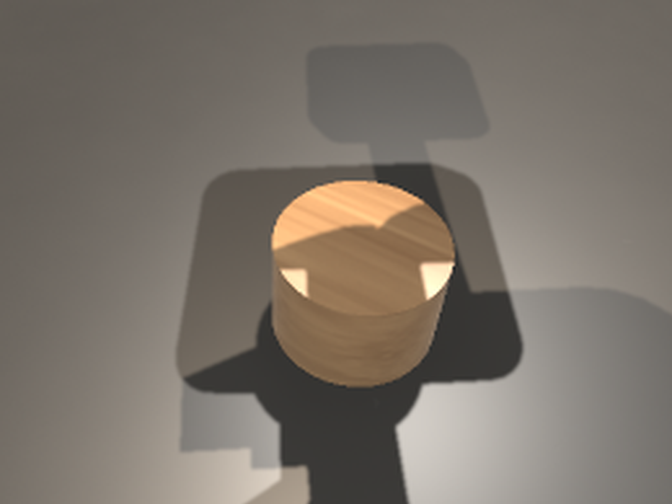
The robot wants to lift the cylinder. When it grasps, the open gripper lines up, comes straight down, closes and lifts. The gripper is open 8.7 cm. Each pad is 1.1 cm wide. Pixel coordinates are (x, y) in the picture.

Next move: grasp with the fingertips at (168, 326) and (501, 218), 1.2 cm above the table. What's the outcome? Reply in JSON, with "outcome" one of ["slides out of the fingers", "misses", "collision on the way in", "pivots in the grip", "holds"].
{"outcome": "holds"}
